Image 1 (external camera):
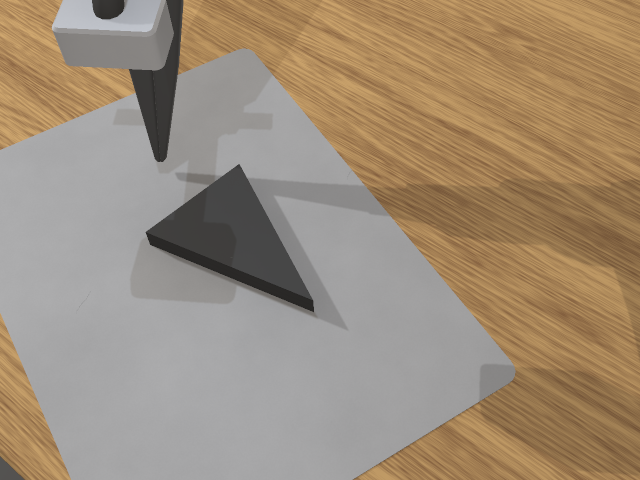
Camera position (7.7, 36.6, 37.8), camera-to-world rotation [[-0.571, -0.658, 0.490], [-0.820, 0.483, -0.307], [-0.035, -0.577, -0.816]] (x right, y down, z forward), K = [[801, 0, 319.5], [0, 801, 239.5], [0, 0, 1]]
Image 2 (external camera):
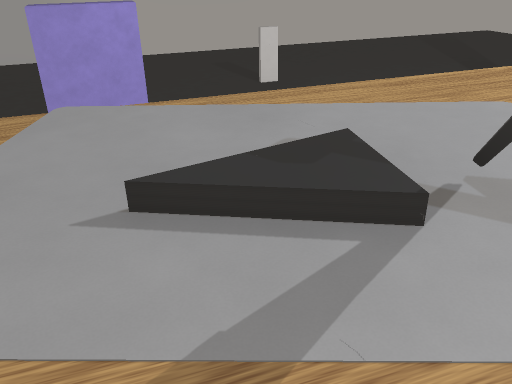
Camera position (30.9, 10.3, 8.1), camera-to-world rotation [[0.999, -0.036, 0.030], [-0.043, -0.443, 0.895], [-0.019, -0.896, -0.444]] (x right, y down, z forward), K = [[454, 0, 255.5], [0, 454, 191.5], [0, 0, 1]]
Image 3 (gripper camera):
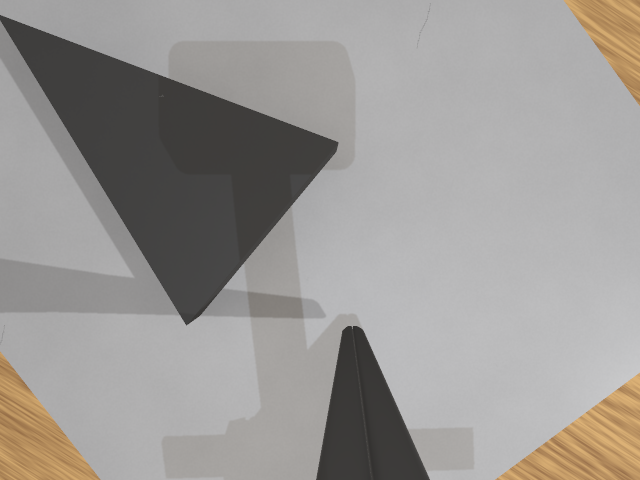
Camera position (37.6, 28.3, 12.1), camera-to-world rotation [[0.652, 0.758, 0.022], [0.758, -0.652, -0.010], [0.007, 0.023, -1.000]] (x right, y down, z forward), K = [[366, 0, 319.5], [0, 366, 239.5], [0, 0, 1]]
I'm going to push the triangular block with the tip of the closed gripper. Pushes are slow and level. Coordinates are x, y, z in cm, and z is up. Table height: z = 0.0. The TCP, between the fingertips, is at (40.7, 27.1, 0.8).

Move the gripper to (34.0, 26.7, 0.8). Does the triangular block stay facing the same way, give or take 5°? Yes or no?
Yes

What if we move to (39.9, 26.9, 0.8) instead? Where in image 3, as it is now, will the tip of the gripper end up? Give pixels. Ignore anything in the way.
(331, 316)

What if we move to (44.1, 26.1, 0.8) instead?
(397, 433)

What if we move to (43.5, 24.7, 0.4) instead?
(350, 442)
